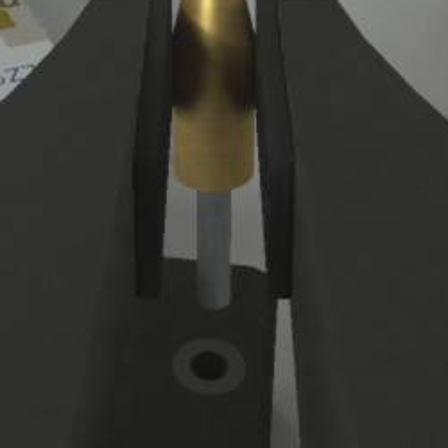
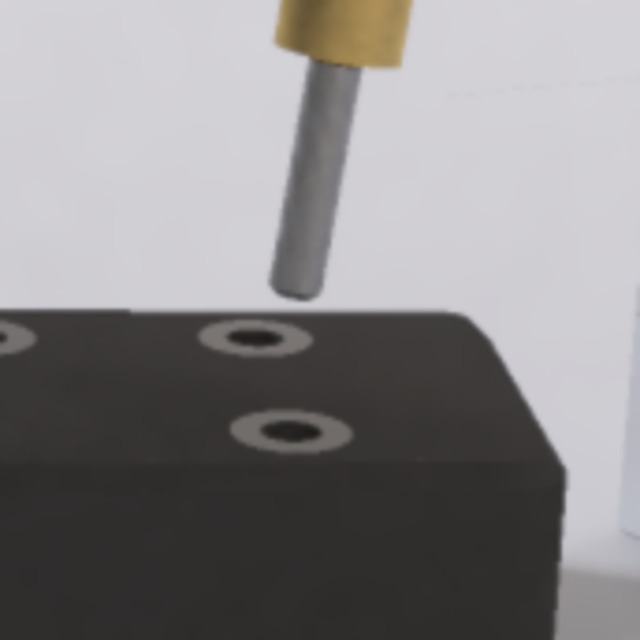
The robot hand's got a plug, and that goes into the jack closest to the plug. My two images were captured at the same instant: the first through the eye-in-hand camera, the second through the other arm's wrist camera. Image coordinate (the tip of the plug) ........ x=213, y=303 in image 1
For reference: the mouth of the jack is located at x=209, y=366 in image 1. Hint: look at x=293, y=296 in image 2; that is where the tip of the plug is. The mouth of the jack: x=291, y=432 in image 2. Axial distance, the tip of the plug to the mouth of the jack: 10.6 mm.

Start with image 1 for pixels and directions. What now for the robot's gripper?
Tilt the plug's upper end 4° to the right and 8° toward the viewer, pivoting on its bottom. Then push it straight in.
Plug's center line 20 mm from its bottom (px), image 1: x=213, y=155
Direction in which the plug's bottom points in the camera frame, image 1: [0.00, 0.95, 0.32]
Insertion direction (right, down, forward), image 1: [-0.06, 0.89, 0.46]
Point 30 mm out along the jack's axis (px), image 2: x=308, y=35
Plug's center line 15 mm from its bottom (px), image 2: x=329, y=95
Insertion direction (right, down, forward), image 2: [-0.05, 0.92, 0.38]
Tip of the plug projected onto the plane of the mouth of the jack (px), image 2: x=287, y=431
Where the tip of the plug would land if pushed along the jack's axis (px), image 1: x=208, y=367

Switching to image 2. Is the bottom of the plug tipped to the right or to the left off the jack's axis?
Left

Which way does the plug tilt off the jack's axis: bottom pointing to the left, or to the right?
Left
